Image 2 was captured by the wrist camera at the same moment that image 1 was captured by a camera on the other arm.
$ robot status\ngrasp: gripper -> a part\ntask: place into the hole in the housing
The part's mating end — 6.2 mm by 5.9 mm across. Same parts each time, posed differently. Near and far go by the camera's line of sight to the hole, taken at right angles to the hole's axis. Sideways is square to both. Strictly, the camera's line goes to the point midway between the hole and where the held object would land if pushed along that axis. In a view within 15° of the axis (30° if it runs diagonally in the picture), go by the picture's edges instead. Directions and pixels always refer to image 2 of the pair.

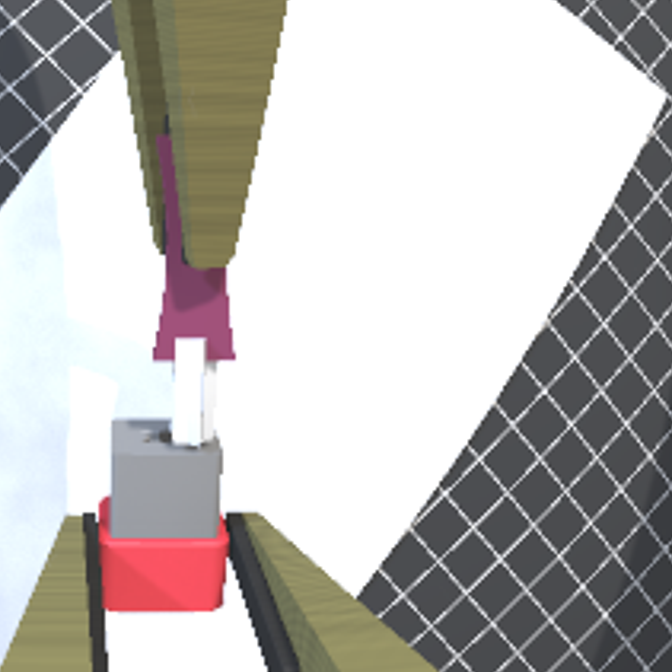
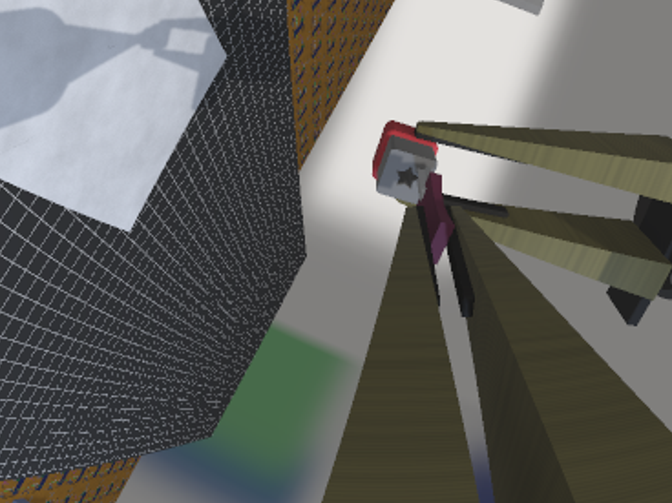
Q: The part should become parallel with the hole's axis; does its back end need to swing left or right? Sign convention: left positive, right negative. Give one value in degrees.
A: 0

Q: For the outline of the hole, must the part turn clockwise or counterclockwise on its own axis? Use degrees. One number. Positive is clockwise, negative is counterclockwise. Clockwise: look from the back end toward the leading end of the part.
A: 0

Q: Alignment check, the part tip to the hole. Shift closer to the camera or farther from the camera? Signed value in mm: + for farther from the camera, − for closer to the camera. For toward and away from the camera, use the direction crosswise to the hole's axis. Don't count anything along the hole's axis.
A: 0.6

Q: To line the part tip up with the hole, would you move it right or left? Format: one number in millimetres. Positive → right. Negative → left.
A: -5.7

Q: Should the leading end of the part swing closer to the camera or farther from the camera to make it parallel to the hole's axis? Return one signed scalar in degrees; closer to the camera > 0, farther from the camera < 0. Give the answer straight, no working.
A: 0
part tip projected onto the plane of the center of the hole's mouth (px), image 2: [425, 172]

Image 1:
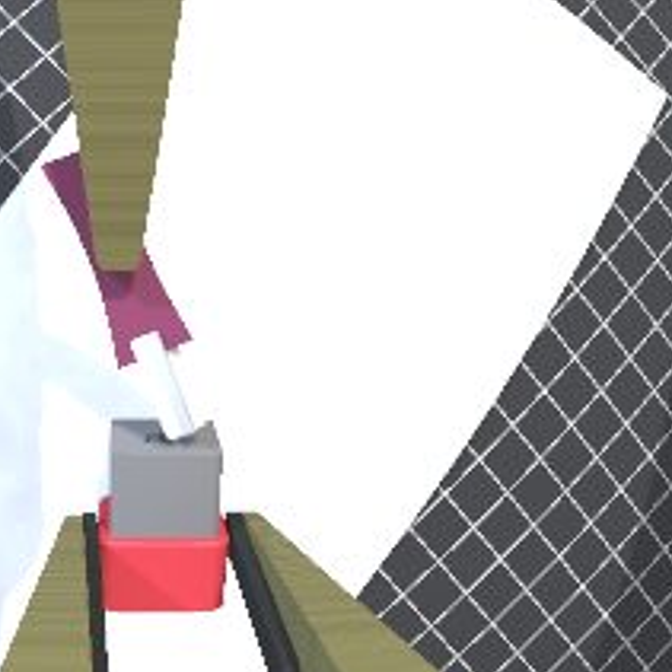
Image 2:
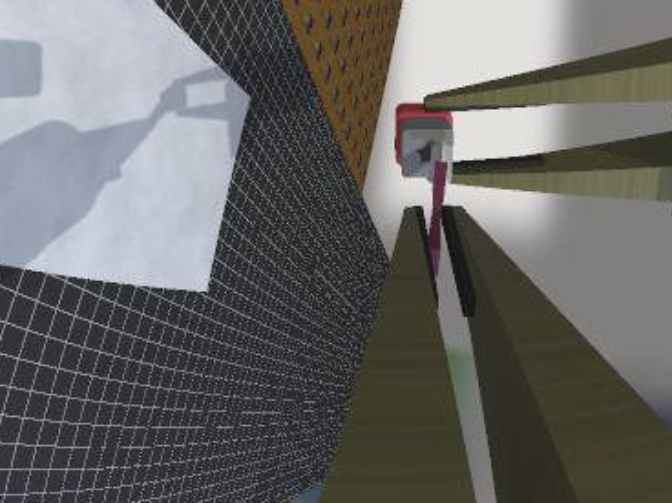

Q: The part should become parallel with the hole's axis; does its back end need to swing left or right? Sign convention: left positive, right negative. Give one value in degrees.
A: -15

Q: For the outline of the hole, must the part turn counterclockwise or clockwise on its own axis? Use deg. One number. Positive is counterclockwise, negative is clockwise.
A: 0

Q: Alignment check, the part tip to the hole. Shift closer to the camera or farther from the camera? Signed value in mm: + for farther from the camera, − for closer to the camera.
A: 1.2

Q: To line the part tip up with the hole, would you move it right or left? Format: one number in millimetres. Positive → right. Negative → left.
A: -4.6

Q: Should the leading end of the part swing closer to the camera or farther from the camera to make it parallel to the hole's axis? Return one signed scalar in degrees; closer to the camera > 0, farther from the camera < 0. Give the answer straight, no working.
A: -18
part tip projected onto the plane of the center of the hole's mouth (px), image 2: [441, 145]

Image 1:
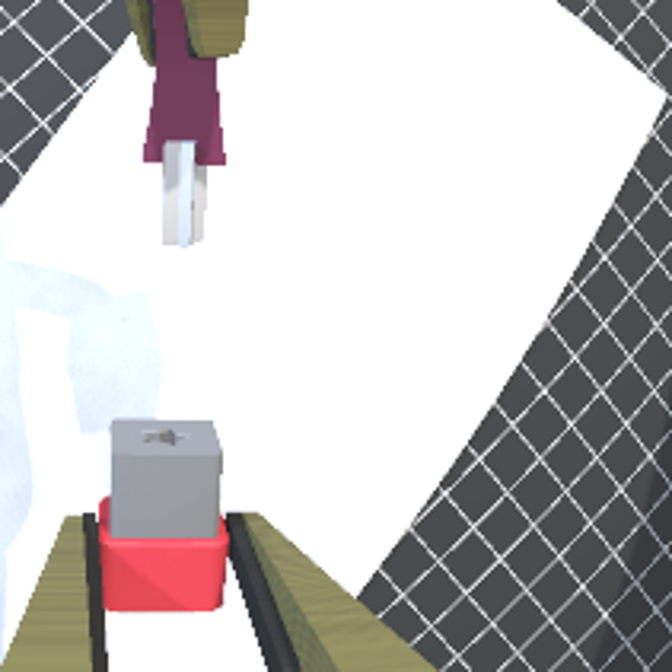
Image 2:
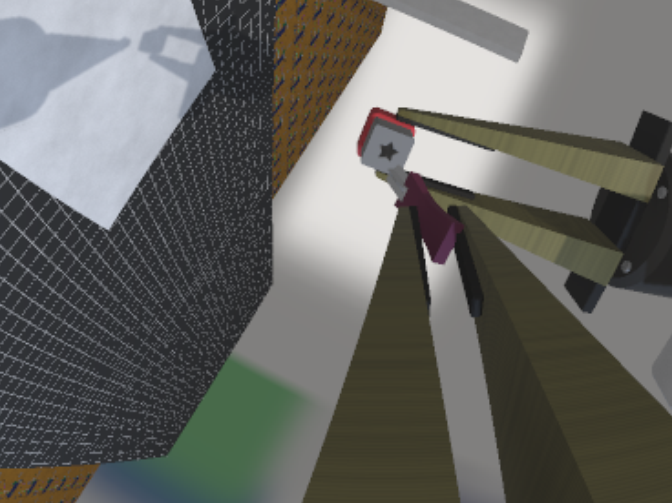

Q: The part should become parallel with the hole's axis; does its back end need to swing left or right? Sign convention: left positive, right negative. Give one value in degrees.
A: 13

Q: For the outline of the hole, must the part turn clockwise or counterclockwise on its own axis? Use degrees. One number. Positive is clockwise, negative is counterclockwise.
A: -1

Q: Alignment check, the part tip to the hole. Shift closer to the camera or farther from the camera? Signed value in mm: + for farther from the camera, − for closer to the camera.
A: 1.2

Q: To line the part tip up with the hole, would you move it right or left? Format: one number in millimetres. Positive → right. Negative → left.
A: -0.9

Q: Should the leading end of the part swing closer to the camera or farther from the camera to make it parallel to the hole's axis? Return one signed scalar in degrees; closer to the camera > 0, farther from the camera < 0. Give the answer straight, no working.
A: -9
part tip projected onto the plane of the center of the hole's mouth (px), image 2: [389, 147]

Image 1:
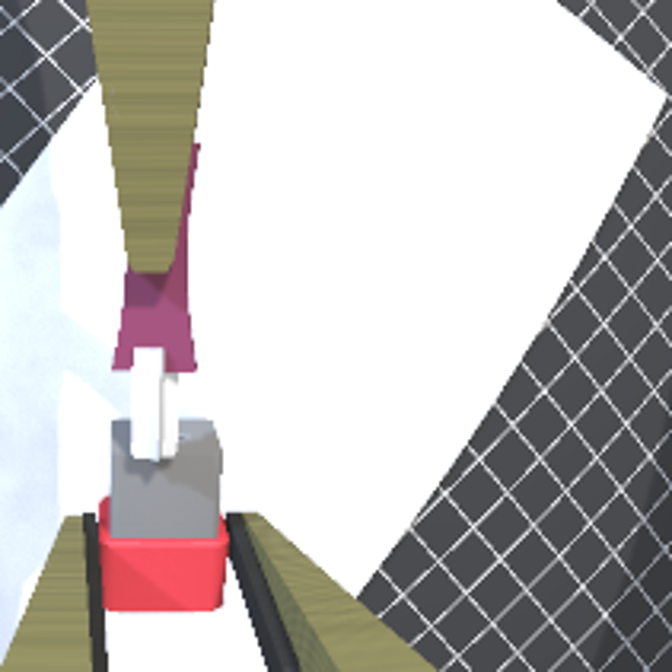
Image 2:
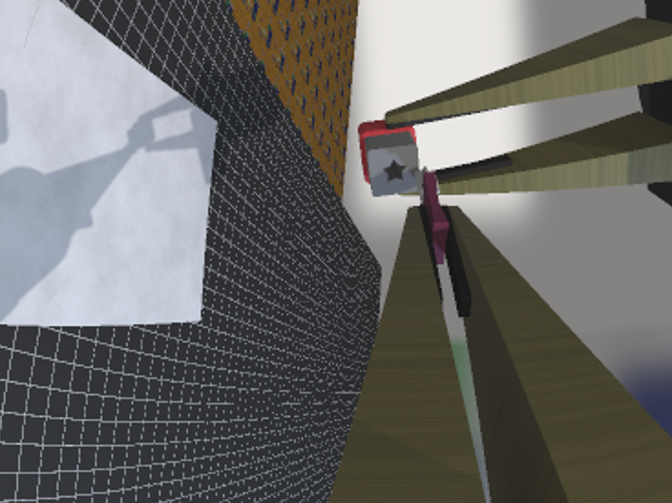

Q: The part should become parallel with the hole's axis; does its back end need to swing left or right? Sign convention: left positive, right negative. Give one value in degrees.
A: -5

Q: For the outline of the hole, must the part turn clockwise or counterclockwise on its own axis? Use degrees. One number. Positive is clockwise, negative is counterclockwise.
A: -9

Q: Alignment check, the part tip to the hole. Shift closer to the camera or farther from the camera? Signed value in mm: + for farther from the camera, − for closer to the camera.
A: -4.3

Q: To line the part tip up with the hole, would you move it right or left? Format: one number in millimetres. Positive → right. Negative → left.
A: -7.8
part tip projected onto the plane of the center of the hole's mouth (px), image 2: [424, 173]

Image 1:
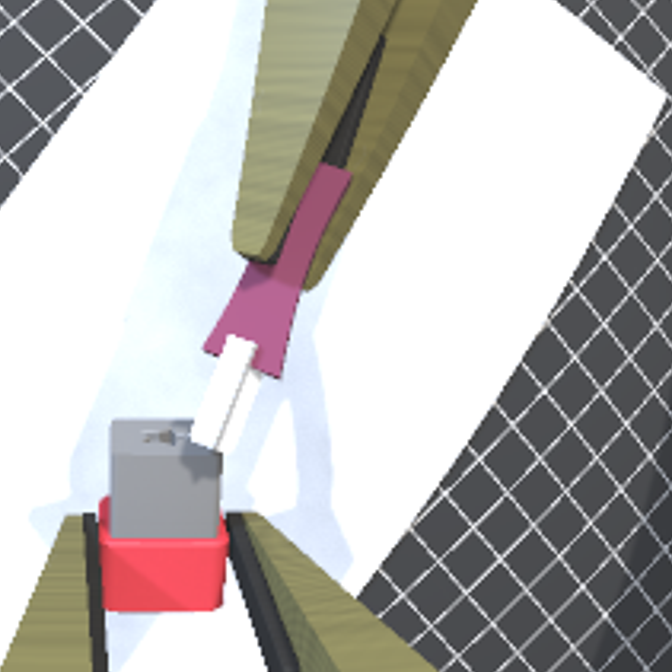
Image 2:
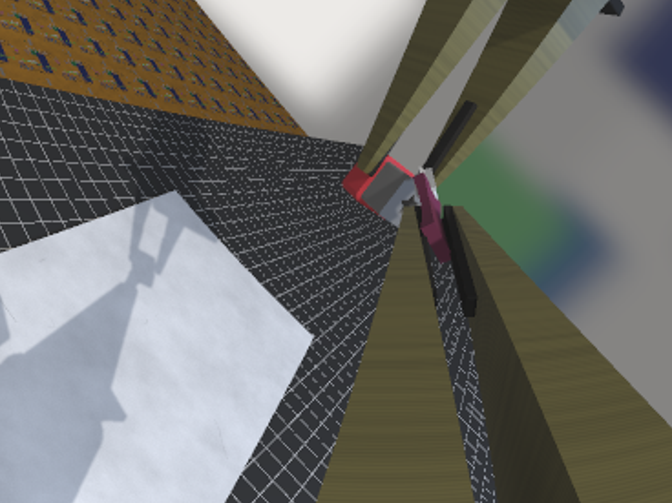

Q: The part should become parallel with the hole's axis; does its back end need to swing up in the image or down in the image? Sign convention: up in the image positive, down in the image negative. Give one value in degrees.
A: 17

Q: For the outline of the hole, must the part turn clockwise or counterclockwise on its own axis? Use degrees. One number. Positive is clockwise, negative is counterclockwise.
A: -19

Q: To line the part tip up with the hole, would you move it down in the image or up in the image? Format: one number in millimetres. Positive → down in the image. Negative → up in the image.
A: 10.3

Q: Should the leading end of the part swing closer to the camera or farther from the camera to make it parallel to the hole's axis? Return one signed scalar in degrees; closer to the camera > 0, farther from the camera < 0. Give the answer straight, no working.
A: 23
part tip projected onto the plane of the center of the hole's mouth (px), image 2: [419, 171]
